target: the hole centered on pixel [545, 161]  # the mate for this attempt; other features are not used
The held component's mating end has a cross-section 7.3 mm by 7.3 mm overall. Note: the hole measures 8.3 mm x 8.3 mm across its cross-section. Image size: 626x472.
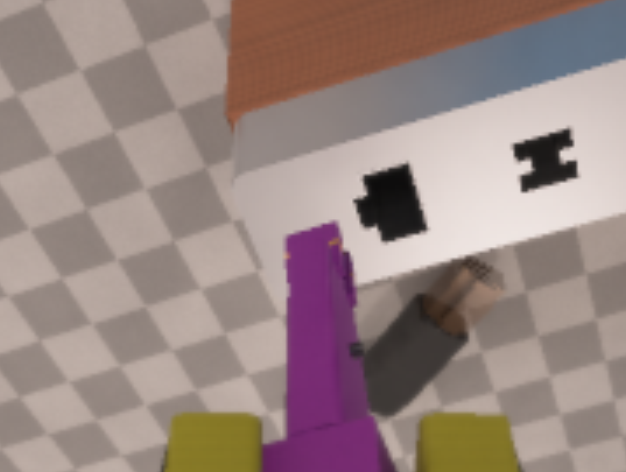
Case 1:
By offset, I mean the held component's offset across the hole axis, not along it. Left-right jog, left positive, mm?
-32.8 mm
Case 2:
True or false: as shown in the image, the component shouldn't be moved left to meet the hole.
True
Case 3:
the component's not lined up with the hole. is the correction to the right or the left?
to the right
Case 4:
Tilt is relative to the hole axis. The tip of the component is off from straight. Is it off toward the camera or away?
toward
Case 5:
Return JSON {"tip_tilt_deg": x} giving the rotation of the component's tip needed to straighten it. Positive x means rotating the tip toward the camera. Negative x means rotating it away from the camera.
{"tip_tilt_deg": -3.3}
